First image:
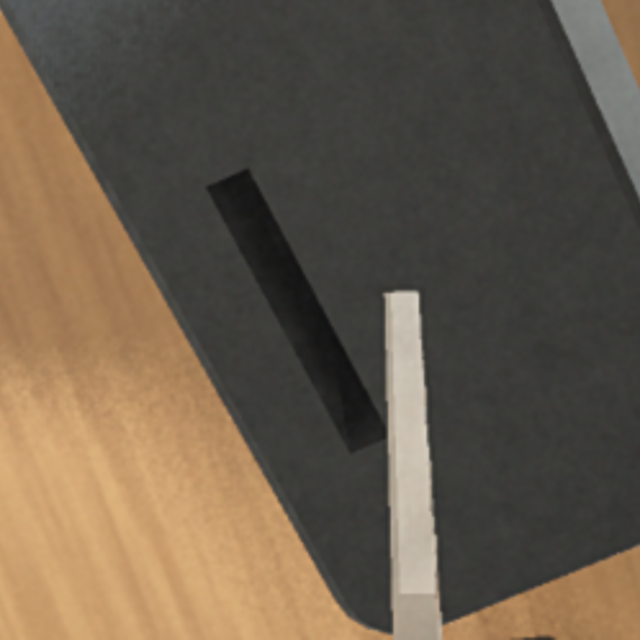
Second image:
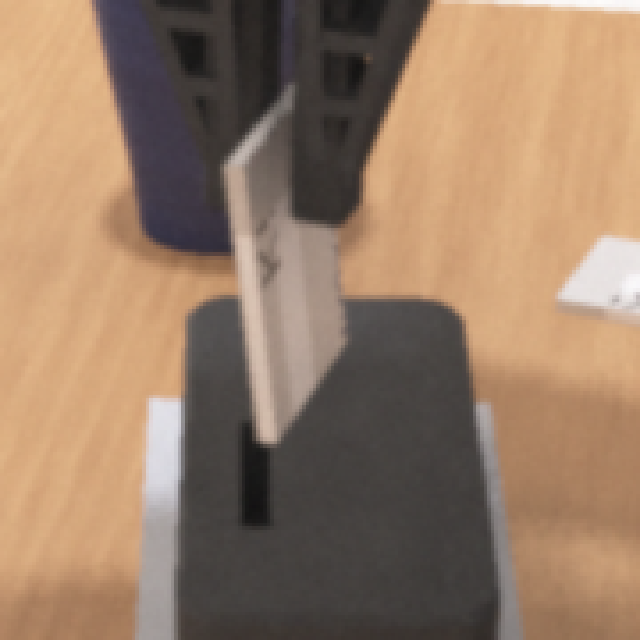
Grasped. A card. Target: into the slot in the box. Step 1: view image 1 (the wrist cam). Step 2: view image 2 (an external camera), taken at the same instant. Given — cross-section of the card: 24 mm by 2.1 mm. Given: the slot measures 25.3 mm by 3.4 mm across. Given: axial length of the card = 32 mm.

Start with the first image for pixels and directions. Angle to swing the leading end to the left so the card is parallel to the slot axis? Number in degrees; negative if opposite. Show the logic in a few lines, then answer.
Leading end at (412,443)
10 mm back along its center line: (418,560)
If it were straight, that would be at (437,552)
The difference has a component of 20.1 px to the left
At about 16.75 px/mm, that's 20.1 / 16.75 = 1.2 mm
Its back end leans asin(1.2 / 10) = 7° that way, so its leading end points to the right
Answer: 7

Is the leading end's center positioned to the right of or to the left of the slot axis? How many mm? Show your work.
Leading end at (412,443), slot at (301,315)
Gap along the axis ≈ 12.5 mm
Pushed straight in, it lands at (387,333)
Its miss has a component of 82.6 px to the right
Scale that way ≈ 13.5 px/mm
Offset = 82.6 / 13.5 = 6.1 mm
Answer: 6.1 mm right

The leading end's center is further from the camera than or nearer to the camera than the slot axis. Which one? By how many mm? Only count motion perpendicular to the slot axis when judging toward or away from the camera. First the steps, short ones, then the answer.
The first image: leading end at (412,443), slot at (301,315)
The second image: leading end at (304,390), slot at (255,472)
Let g be the gap along the axis, d the offset away from the first image's camera, and s the offset to the right in the first image
s ≈ 6.1 mm
In the first image it looks 8.9 mm out along the axis: 0.55 g + 0.83 d - 0.04 s = 8.9
In the second image it looks 9.0 mm out along the axis: 0.88 g - 0.46 d - 0.12 s = 9.0
Solving: g = 12.5 mm, d = 2.7 mm
Answer: 2.7 mm further

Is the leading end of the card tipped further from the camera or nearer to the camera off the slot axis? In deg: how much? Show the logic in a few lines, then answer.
Leading end at (412,443)
10 mm back along its center line: (418,560)
If it were straight, that would be at (437,552)
The difference has a component of 5.5 px further from the camera
At about 13.78 px/mm, that's 5.5 / 13.78 = 0.4 mm
Its back end leans asin(0.4 / 10) = 2° that way, so its leading end points nearer to the camera
Answer: 2° nearer

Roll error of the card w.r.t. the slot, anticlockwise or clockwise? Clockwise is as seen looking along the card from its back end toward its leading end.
Clockwise

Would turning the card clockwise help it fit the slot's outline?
No.
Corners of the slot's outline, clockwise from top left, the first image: (205,187), (248,167), (391,436), (350,454)
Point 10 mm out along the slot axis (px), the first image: (311,400)
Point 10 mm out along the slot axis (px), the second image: (257,393)
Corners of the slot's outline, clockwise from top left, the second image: (240,420), (270,421), (271,528), (240,527)
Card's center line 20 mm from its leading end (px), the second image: (285,223)
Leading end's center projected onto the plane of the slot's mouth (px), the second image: (301,491)
